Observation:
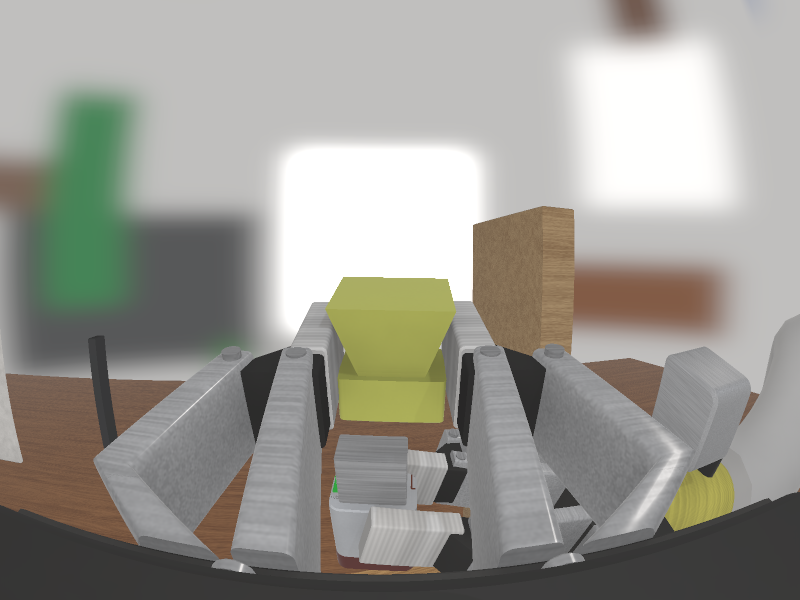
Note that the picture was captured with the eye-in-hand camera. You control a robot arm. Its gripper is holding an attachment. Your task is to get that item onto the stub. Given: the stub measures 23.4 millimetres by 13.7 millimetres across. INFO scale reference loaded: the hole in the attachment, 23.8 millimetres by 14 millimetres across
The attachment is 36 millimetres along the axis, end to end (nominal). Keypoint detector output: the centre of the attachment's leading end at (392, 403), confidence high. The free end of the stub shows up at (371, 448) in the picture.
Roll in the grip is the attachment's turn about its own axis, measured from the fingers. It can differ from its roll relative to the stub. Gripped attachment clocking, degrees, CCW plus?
-3°
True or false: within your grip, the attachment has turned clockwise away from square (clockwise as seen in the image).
True
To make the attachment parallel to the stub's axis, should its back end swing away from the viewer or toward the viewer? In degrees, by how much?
0 deg
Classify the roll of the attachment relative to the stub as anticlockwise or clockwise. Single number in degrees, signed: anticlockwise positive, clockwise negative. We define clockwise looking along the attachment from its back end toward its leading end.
0
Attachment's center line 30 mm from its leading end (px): (392, 311)
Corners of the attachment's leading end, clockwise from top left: (348, 384), (440, 386), (443, 423), (339, 420)
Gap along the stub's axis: 18 mm
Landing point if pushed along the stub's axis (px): (393, 448)
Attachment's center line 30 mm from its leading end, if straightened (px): (392, 311)
